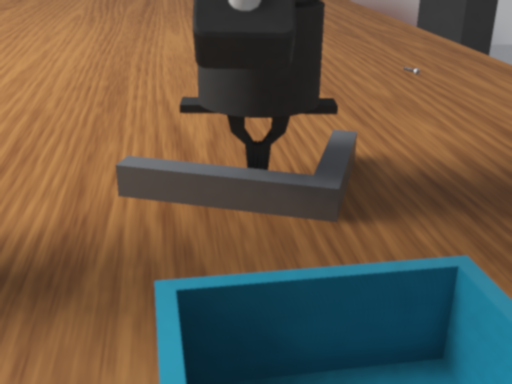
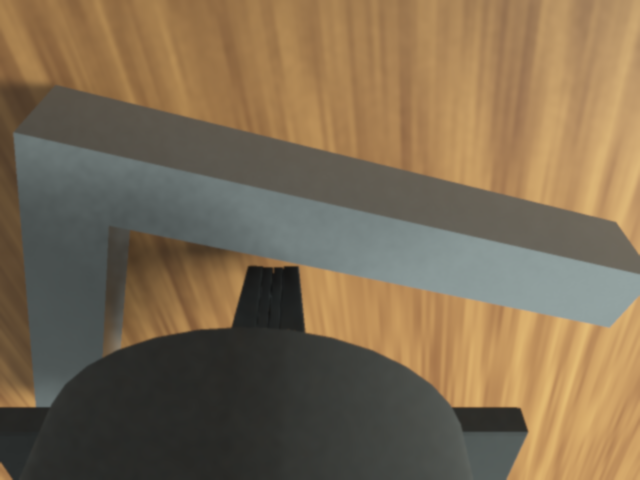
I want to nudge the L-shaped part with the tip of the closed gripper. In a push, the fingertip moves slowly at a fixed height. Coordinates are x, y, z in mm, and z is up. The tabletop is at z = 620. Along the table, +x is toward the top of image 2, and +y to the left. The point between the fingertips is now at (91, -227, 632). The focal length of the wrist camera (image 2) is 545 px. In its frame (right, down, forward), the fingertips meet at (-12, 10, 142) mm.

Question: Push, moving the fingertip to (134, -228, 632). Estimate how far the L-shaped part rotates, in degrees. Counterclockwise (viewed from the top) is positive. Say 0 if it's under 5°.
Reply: 15

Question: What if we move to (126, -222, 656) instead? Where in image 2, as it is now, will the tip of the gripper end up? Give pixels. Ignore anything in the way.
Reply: (230, 230)
